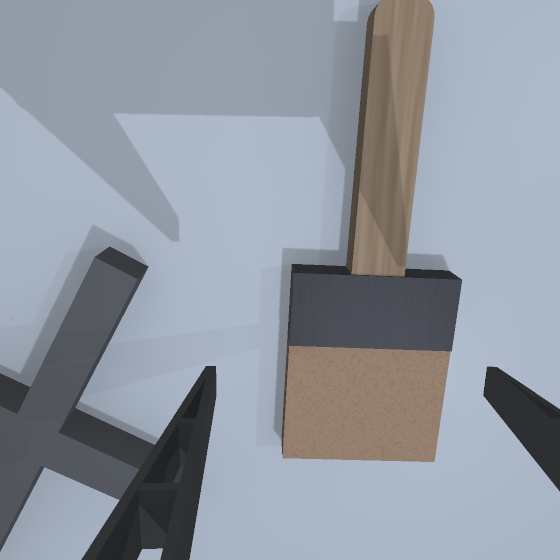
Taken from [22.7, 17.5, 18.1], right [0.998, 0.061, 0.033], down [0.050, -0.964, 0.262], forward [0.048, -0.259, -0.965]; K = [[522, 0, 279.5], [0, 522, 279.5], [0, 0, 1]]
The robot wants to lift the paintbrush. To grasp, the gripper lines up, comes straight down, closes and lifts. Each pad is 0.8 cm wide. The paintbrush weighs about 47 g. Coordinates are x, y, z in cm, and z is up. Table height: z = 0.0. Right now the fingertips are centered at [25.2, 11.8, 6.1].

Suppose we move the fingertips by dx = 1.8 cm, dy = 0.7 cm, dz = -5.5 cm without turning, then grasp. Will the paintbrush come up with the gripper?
Yes.

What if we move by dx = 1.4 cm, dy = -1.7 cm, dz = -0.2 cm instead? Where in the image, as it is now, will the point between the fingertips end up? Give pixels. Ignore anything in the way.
[397, 440]

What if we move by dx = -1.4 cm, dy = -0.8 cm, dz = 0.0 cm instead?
[293, 408]
